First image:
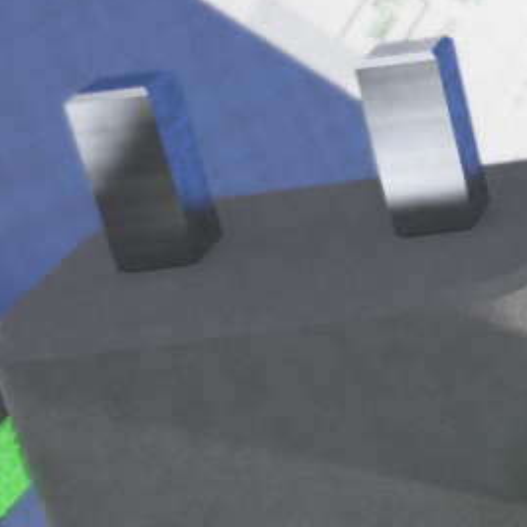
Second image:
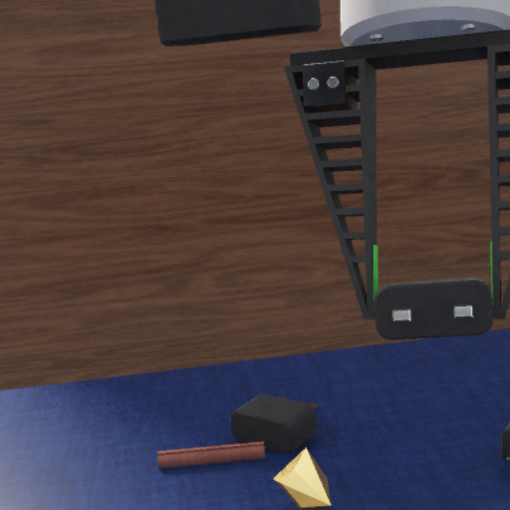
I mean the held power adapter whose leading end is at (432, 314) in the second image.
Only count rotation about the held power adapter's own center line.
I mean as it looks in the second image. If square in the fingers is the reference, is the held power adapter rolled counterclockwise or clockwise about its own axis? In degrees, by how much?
counterclockwise, 3°
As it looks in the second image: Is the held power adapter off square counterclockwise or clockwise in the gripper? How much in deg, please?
counterclockwise, 3°
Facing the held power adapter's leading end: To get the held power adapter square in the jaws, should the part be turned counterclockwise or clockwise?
clockwise
